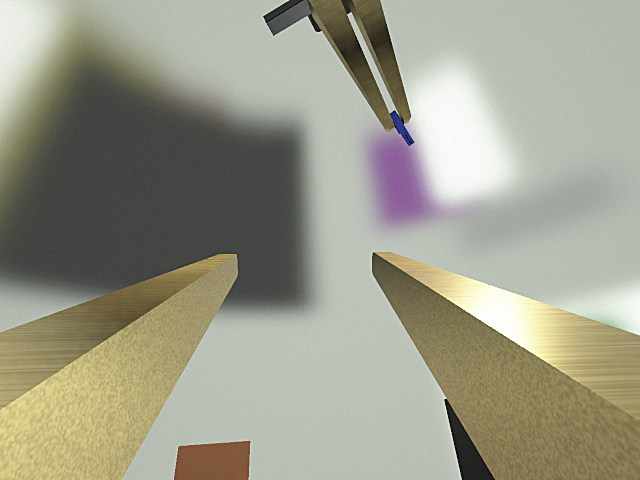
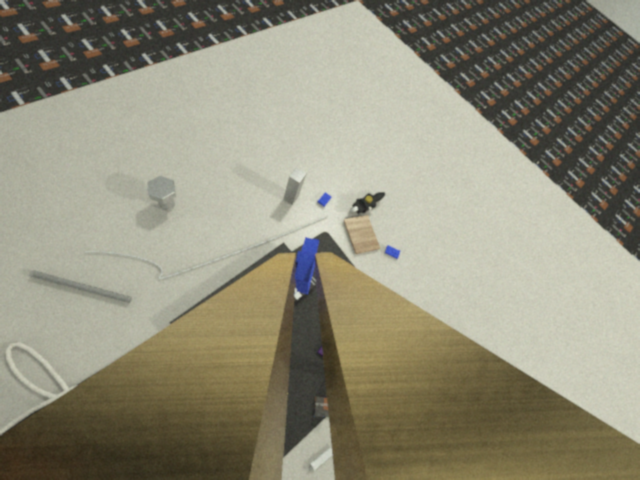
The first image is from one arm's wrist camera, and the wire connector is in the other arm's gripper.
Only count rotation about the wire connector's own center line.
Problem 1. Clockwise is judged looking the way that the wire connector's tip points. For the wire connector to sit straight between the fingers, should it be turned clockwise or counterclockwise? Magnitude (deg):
15° counterclockwise

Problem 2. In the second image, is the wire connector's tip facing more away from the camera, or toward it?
Away

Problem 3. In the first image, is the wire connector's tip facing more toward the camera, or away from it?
Toward

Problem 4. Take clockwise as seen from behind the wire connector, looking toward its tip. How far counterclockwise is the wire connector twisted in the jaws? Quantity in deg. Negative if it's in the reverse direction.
-15

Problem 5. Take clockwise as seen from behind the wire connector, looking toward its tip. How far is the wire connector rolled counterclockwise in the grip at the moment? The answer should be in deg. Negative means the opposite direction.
-15
